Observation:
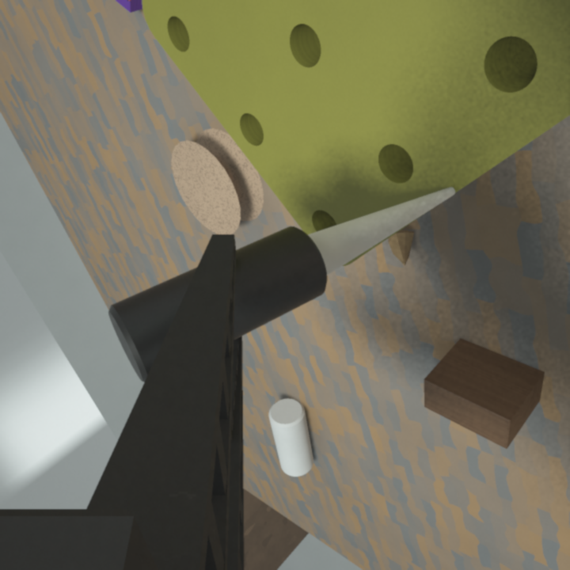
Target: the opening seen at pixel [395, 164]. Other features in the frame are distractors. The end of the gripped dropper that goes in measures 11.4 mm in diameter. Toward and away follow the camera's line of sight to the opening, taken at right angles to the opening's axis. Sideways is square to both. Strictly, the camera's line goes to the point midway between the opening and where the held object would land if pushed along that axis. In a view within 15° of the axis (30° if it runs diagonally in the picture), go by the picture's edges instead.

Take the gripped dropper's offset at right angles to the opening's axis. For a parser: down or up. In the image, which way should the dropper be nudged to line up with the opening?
up

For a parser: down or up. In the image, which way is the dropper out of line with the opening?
down

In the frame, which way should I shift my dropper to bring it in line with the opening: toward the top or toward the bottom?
top

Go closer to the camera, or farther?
Farther.

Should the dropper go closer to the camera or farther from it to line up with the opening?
Farther

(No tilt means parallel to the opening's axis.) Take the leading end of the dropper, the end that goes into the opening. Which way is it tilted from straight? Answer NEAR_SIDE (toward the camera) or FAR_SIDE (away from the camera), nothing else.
NEAR_SIDE

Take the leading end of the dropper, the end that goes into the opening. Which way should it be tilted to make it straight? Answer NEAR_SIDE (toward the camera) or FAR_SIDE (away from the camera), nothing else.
FAR_SIDE

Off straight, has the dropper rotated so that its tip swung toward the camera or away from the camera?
Toward the camera

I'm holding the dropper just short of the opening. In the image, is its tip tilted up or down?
Down
